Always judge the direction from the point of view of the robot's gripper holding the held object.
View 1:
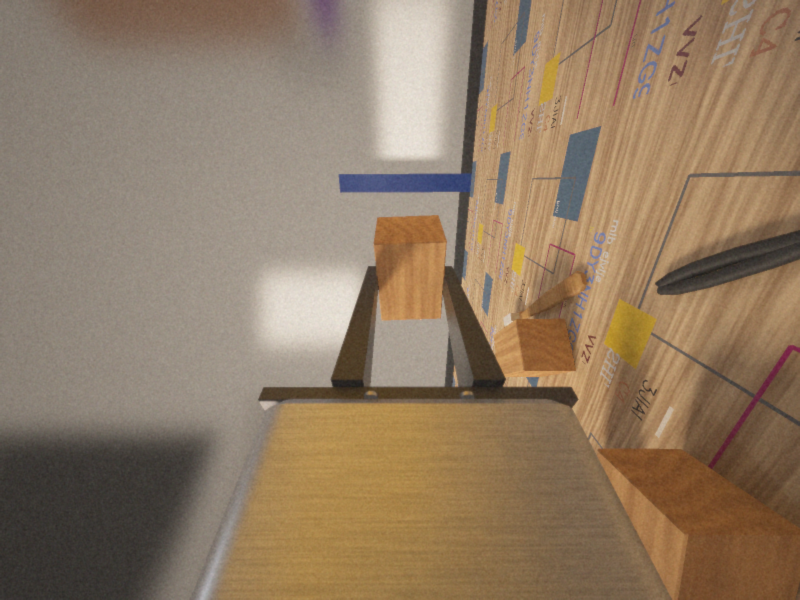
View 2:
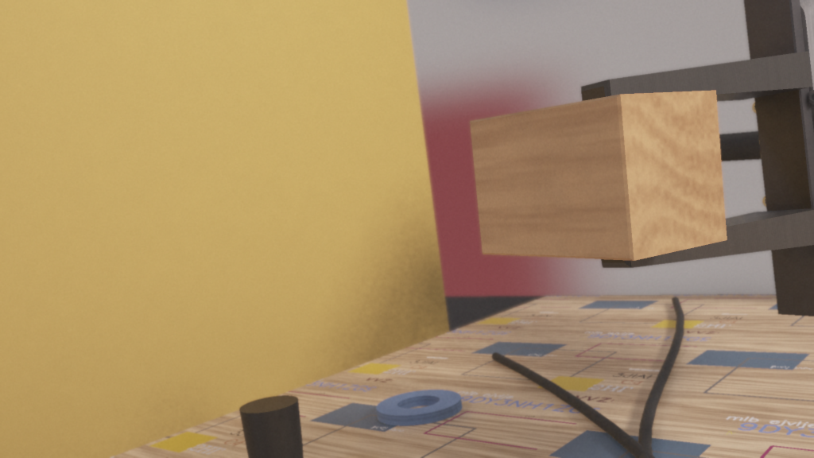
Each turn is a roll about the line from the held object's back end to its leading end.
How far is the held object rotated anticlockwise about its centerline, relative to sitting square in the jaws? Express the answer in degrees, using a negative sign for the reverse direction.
2

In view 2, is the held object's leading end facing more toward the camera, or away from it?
Toward
